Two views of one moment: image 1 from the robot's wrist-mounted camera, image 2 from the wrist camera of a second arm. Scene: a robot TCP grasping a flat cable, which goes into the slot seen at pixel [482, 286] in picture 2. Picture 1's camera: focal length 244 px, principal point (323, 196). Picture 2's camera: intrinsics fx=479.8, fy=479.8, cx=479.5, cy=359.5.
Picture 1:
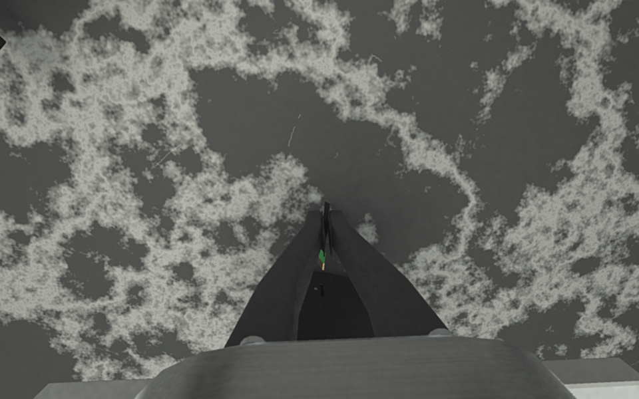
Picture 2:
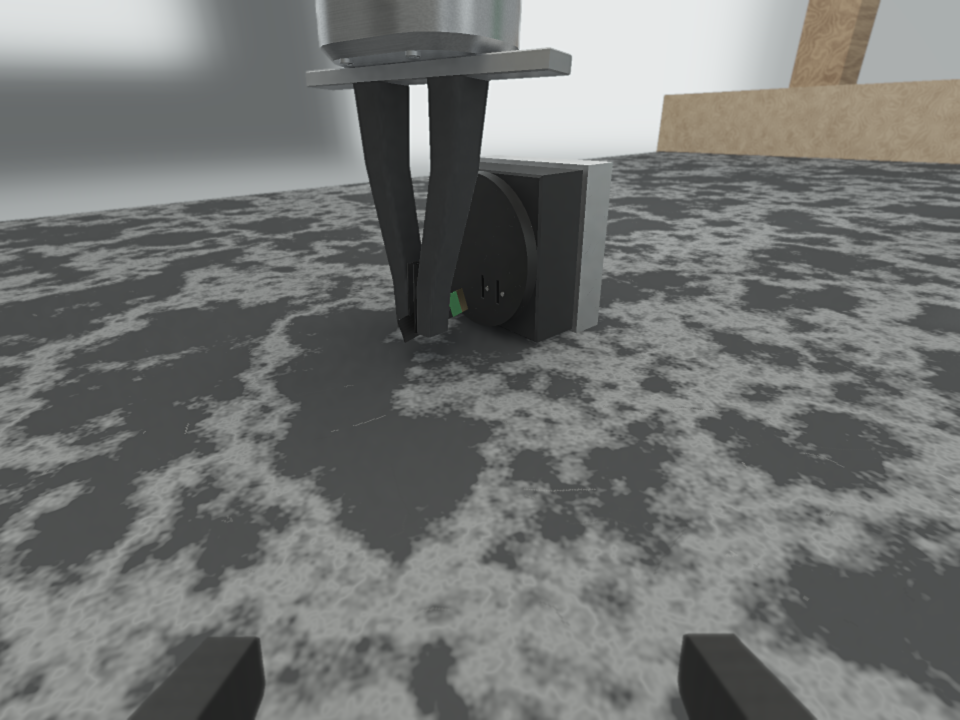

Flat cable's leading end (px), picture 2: (464, 298)
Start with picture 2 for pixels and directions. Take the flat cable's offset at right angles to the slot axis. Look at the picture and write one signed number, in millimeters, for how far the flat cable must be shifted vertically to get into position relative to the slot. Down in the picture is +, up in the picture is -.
-3.1 mm
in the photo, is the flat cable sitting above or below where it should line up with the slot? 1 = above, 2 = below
2
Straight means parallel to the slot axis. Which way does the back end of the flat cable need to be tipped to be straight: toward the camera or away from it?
The back end needs to be tipped away from the camera.
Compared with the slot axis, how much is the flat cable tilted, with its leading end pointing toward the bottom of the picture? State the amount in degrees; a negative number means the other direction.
-9
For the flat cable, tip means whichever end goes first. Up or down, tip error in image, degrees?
Up 9°
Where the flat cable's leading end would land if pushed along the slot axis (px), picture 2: (487, 291)
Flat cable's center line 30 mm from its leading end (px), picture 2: (417, 323)
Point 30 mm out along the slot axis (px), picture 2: (433, 300)
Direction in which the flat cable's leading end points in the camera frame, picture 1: [-0.10, 0.99, 0.08]
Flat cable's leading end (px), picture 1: (320, 266)
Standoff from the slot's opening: 14.4 mm
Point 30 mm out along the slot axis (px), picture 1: (332, 245)
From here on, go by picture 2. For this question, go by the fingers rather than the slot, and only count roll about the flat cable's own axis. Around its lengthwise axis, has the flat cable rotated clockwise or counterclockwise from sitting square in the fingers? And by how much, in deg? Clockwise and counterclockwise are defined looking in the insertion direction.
Counterclockwise, 13°
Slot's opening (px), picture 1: (322, 290)
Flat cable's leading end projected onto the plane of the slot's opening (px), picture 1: (316, 287)
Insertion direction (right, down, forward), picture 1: [-0.20, 0.96, 0.21]
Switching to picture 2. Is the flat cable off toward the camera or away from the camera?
toward the camera
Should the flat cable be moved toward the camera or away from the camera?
away from the camera
